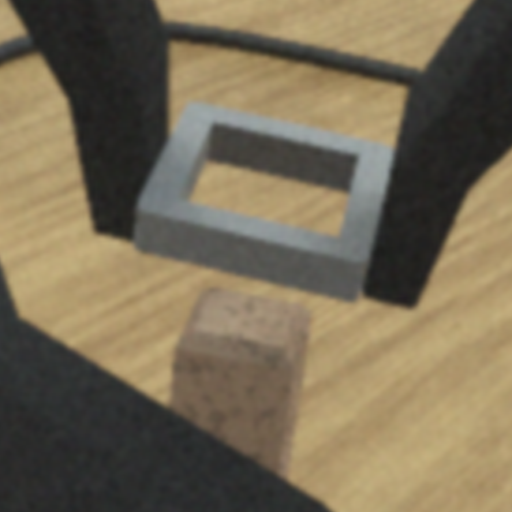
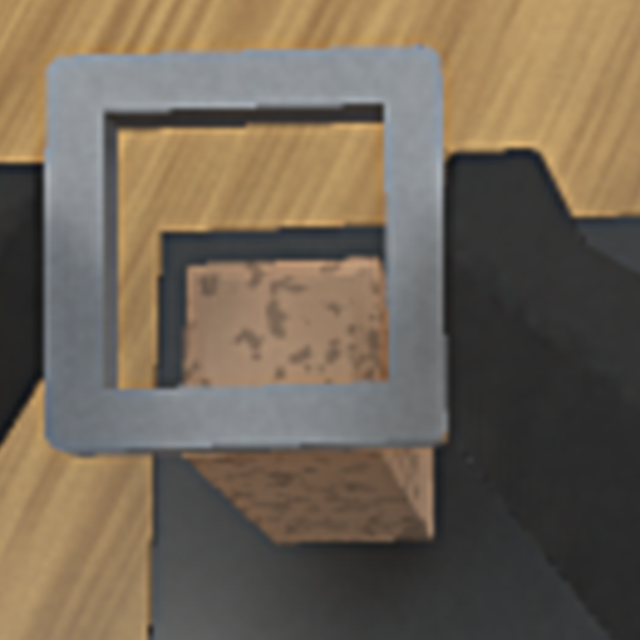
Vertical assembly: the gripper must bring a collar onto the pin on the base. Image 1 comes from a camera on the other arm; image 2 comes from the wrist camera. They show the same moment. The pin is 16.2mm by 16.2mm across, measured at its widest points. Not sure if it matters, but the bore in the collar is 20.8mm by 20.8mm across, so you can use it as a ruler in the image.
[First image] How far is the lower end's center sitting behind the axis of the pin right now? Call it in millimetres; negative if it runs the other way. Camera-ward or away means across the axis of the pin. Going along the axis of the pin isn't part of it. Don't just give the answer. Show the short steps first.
The first image: lower end at [265, 216], pin at [247, 316]
The second image: lower end at [254, 259], pin at [277, 350]
Let g be the gap along the axis, d the offset away from the first image's camera, and s the offset to the right in the first image
s ≈ 0.8 mm
In the first image it looks 13.4 mm out along the axis: 0.87 g + 0.5 d = 13.4
In the second image it looks 6.8 mm out along the axis: 0.29 g + 0.86 d - 0.42 s = 6.8
Solving: g = 13.2 mm, d = 3.9 mm
So: +3.9
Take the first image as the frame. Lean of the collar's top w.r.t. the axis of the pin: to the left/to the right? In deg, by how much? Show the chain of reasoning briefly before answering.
Lower end at [265, 216]
10 mm back along its center line: [276, 153]
If it were straight, that would be at [272, 148]
The difference has a component of 4.0 px to the right
At about 7.69 px/mm, that's 4.0 / 7.69 = 0.5 mm
Its top leans asin(0.5 / 10) = 3° that way, so its lower end points to the left
So: Right, 3°
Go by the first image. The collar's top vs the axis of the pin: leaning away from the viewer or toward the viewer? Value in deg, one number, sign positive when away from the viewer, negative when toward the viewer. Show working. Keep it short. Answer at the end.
If it were straight, the collar would be seen about 64° from end-on
It's seen about 57° from end-on
Its top leans 64 - 57 = 7° toward the viewer, so its lower end points away from the viewer
So: -7
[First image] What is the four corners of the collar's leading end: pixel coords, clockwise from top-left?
[183, 139], [385, 185], [357, 306], [130, 251]
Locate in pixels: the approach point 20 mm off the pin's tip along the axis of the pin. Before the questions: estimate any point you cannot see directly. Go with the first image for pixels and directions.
[262, 182]
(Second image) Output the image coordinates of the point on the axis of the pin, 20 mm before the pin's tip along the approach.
[233, 285]
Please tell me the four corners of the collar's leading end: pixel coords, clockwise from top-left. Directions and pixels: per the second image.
[62, 77], [442, 66], [452, 446], [60, 457]
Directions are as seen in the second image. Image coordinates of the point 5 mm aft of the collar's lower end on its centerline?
[247, 248]
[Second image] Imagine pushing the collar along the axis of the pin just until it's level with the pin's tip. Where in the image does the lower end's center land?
[282, 303]
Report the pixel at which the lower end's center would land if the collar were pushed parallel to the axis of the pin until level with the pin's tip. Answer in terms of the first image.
[255, 303]
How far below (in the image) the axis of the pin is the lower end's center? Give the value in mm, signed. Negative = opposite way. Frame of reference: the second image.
-3.9
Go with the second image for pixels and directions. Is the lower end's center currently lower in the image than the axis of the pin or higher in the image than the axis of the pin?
Higher
